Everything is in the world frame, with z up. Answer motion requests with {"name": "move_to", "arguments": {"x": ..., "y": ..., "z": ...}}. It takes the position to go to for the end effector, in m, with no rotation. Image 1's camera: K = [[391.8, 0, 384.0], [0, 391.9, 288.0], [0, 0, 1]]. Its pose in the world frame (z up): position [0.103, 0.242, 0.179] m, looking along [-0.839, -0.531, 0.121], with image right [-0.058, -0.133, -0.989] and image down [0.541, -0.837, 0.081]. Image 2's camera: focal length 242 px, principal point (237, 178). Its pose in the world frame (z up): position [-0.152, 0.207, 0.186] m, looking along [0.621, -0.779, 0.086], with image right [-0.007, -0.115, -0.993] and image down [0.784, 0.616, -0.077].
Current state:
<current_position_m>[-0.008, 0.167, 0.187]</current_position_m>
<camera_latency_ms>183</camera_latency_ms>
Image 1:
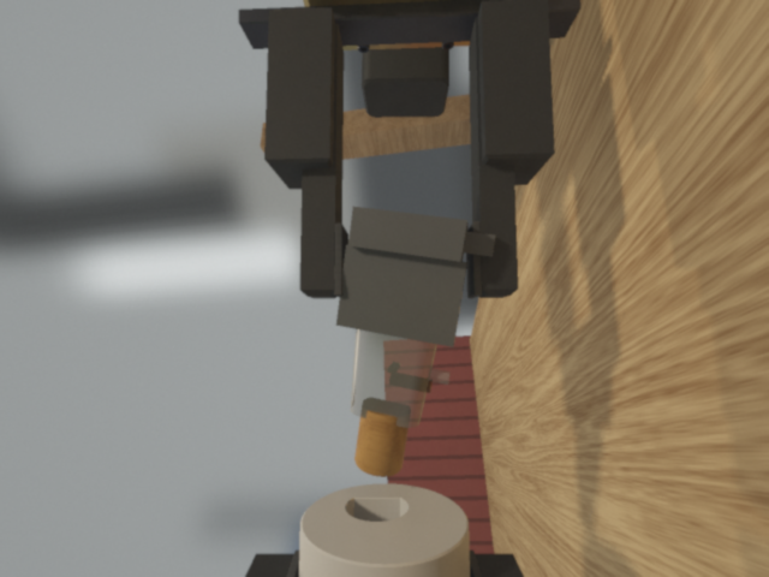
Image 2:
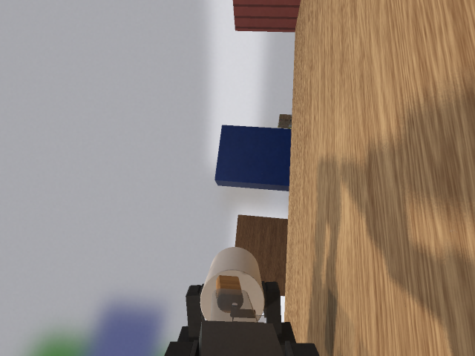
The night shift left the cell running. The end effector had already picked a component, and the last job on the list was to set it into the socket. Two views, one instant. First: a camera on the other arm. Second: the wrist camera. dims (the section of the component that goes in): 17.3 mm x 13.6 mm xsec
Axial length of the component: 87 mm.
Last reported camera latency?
183 ms
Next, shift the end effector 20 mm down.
{"name": "move_to", "arguments": {"x": -0.008, "y": 0.167, "z": 0.167}}
